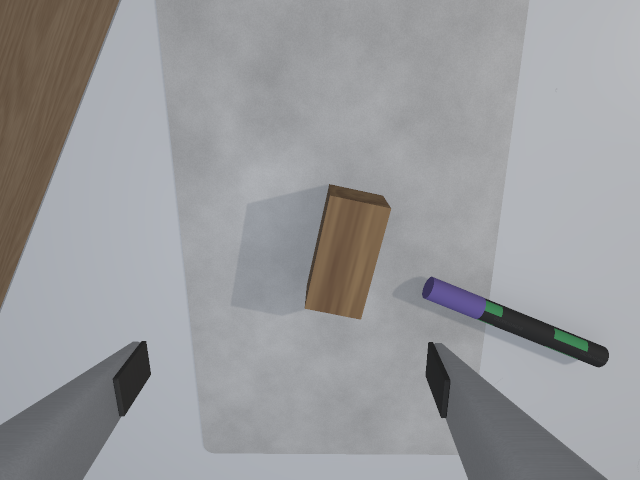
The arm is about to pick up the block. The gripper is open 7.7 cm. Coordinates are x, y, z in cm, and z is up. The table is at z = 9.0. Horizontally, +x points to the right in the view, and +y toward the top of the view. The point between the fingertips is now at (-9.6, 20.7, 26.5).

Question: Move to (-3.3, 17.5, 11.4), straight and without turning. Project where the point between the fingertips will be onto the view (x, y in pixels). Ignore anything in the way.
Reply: (406, 265)

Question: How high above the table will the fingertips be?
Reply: 2.4 cm

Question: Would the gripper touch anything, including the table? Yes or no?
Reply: Yes

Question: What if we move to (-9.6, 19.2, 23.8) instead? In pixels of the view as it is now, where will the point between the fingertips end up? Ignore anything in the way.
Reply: (294, 348)

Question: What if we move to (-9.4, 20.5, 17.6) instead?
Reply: (307, 254)
